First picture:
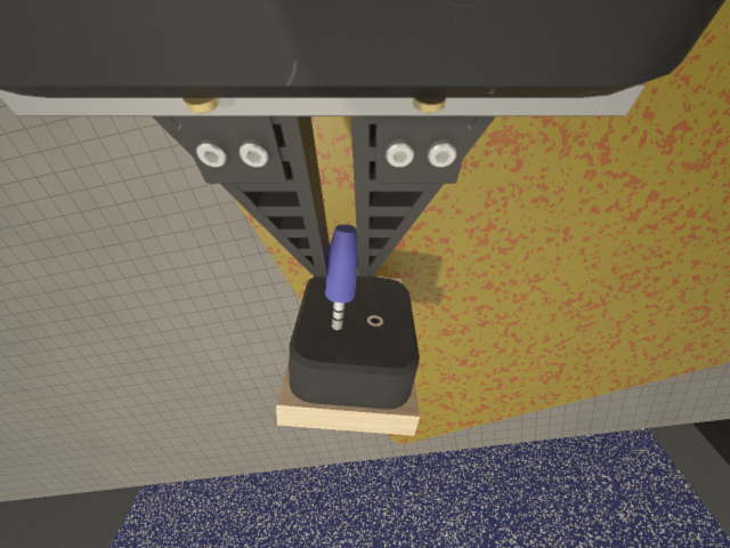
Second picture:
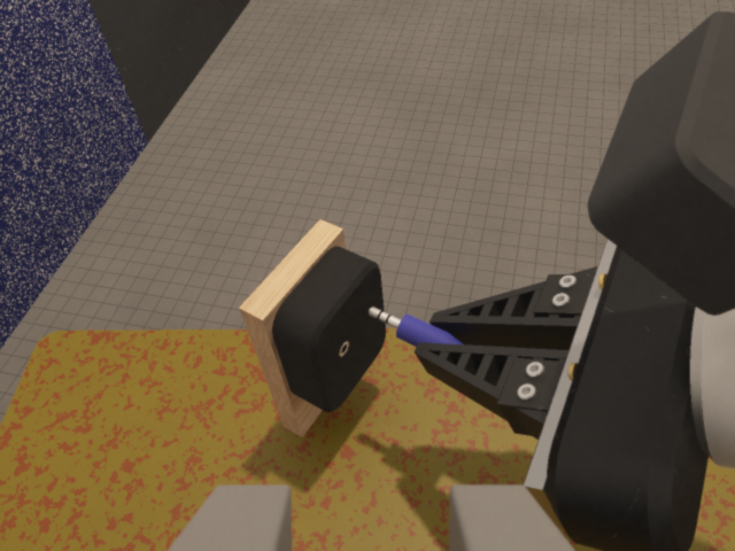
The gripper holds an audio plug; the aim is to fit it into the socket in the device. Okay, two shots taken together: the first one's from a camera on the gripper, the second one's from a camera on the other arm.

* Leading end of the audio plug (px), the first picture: (337, 327)
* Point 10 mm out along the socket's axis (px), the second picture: (366, 360)
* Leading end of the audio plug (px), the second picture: (370, 310)
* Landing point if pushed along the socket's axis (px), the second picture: (362, 306)
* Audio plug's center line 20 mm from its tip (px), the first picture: (341, 278)
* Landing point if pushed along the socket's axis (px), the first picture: (336, 335)
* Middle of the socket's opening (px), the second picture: (344, 348)
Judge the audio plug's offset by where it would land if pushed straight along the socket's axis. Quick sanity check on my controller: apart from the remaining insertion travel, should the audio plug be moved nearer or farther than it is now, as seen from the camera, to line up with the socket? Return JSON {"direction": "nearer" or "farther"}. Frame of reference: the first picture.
{"direction": "farther"}
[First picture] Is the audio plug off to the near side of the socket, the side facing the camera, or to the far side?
near
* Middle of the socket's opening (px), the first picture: (375, 320)
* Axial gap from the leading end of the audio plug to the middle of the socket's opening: 0.35 cm
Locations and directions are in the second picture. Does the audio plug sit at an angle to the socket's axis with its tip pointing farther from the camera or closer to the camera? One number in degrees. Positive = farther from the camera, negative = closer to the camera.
0.0
